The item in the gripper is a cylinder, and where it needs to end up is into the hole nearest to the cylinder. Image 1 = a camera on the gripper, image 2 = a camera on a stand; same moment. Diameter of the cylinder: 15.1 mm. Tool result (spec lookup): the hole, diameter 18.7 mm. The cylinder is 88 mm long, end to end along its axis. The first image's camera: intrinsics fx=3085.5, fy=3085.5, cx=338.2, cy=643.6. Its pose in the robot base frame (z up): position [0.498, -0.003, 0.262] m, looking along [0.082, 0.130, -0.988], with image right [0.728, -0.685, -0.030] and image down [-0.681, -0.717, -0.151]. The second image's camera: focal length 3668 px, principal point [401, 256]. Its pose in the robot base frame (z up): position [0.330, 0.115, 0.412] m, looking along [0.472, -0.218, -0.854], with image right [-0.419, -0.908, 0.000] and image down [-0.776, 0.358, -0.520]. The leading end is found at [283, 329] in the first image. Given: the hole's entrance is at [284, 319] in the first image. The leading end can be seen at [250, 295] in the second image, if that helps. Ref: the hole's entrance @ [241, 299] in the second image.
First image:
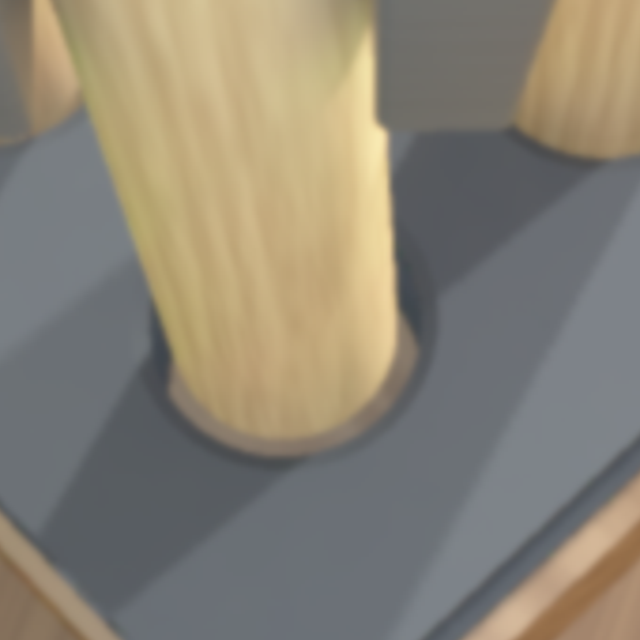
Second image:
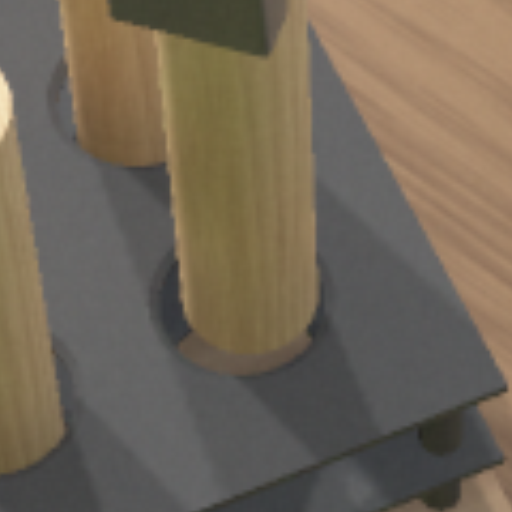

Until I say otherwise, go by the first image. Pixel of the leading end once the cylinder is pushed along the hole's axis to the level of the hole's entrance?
[284, 334]
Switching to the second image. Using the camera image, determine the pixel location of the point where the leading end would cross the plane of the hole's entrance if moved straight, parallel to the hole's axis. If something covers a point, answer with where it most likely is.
[250, 301]
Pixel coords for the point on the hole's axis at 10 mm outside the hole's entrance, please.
[238, 252]
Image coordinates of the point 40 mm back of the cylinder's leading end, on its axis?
[236, 97]
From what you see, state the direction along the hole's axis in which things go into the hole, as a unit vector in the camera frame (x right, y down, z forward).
[0.00, 0.52, 0.85]
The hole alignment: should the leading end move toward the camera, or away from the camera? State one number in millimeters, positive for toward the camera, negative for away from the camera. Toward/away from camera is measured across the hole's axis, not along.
-0.4
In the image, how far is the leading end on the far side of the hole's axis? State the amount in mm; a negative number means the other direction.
-0.4
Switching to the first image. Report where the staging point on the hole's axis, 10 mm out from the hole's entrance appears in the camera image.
[276, 280]
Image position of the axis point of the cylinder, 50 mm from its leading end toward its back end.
[235, 86]
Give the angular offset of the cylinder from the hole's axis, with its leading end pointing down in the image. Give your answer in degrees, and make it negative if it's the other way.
0
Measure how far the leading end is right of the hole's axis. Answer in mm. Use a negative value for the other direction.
0.0
